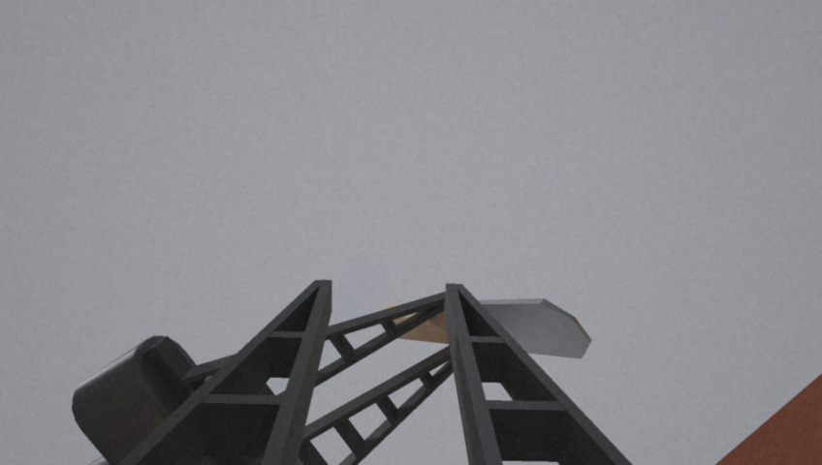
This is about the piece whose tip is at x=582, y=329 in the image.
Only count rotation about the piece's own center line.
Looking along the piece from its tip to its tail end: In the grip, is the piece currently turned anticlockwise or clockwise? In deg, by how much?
anticlockwise, 4 deg
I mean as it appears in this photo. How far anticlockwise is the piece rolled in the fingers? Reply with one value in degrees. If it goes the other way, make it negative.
4
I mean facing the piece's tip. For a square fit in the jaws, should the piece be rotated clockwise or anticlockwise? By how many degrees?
clockwise, 4 deg
